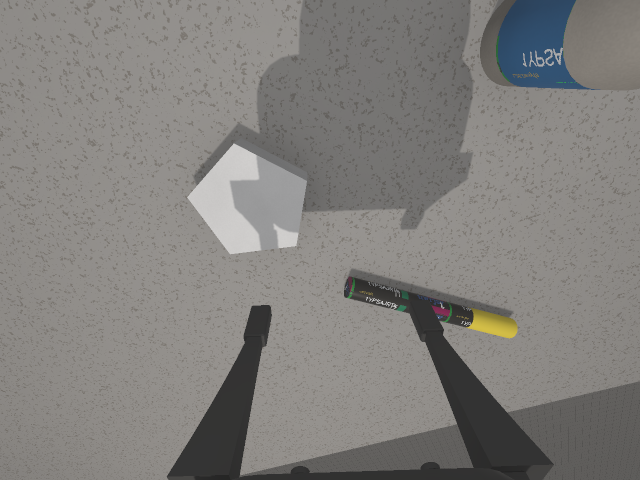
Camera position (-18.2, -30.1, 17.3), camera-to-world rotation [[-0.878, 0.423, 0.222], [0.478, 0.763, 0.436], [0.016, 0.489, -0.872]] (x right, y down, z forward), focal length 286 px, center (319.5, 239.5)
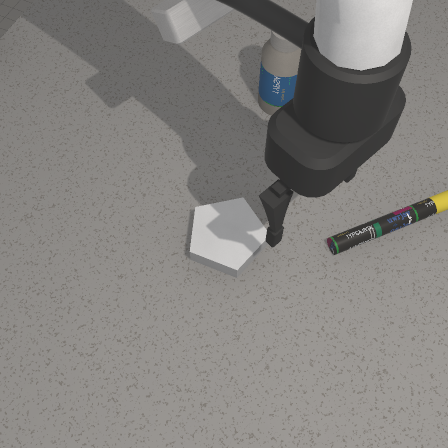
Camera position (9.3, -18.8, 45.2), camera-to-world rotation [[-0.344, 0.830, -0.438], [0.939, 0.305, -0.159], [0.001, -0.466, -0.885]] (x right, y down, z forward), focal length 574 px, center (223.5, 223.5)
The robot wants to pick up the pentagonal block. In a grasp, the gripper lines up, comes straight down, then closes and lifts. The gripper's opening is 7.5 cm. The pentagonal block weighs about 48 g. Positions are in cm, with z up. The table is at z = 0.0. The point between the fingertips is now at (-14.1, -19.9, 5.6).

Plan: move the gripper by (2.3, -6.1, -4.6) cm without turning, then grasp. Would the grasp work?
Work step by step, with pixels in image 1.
Open fingertips: (193, 205) and (316, 202)
Their height above the table: 1.0 cm
Way in: clear.
The fingers overlap it by 0.6 cm from their tips.
Width at the pads: 6.3 cm
Once gripped, the pads press on it about 20° from head-on.
Weight: about 48 g
Center of mass: (253, 202), 0.1 cm horizontally from the middle of where it's gripped
The pads can hold that.
Answer: Yes.
